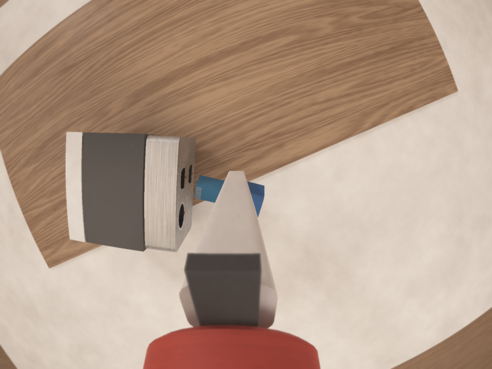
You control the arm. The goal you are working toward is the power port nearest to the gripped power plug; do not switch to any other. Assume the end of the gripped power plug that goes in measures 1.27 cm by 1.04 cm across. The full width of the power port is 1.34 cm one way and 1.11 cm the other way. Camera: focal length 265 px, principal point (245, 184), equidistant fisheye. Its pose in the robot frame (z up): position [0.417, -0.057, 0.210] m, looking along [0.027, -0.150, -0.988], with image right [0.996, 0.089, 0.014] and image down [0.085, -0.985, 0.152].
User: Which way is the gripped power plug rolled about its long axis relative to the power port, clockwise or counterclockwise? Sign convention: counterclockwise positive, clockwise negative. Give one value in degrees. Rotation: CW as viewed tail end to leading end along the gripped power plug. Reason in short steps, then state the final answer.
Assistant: Across its leading end, its midline runs from (195, 195) to (197, 179)
Matched to the power port, that would run from (194, 197) to (198, 177)
So it's rolled about 23° counterclockwise
=> +23
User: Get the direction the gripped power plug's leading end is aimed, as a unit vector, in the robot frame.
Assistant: [-0.99, 0.14, 0.01]
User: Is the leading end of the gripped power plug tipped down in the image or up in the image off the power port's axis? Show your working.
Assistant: Leading end at (196, 187)
30 mm back along its center line: (243, 198)
If it were straight, that would be at (244, 191)
The difference has a component of 7.0 px down in the image
At about 1.61 px/mm, that's 7.0 / 1.61 = 4.3 mm
Its tail end leans asin(4.3 / 30) = 8° that way, so its leading end points up in the image
=> up
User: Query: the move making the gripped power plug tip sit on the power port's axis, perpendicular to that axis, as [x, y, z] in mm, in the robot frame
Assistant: [0.0, 4.4, -3.4]
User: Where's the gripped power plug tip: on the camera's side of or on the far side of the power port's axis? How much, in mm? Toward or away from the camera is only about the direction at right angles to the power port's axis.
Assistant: Unclear from this view: probably between 8.0 mm to the camera's side and 5.0 mm to the far side. A closer look or another angle would help.
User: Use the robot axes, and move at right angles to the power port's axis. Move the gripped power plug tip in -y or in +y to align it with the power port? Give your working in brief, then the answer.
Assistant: Move down in the image ≈ -4.9 mm, along [0.01, -0.99, 0.16]
Move away from the camera ≈ 2.6 mm, along [0.00, -0.16, -0.99]
y: -4.9 × -0.99 + 2.6 × -0.16 = 4.4 mm
=> +y
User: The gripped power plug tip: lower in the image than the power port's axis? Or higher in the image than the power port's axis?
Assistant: lower
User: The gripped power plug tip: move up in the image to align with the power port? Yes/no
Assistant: yes
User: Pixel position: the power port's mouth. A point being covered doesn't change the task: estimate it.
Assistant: (182, 178)
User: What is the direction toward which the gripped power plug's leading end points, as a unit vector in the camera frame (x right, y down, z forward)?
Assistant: [-0.97, -0.22, -0.06]
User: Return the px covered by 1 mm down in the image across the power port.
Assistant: 1.6
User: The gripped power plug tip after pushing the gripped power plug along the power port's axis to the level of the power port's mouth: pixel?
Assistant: (181, 186)
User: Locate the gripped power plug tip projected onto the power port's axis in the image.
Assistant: (197, 179)
